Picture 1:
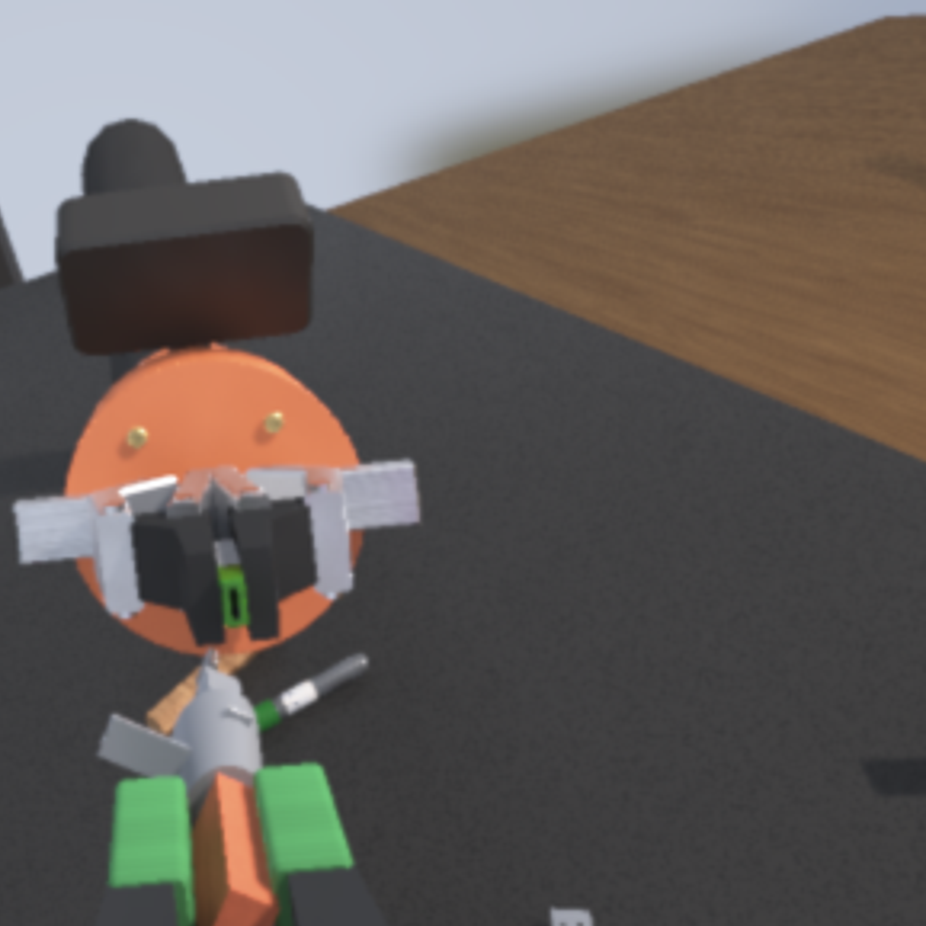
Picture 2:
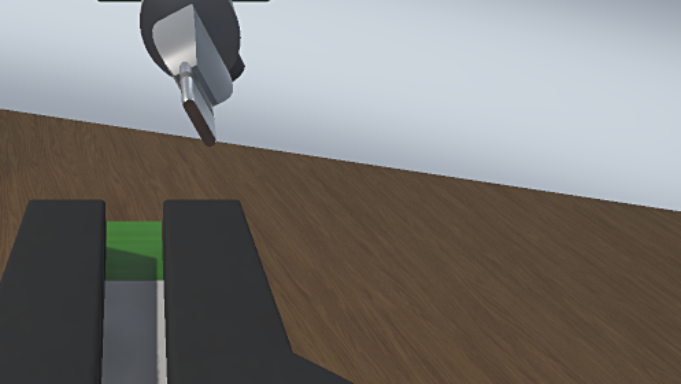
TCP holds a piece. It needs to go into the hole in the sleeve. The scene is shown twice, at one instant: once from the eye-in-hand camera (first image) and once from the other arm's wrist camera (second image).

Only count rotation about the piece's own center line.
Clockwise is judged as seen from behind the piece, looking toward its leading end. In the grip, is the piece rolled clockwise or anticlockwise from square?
clockwise
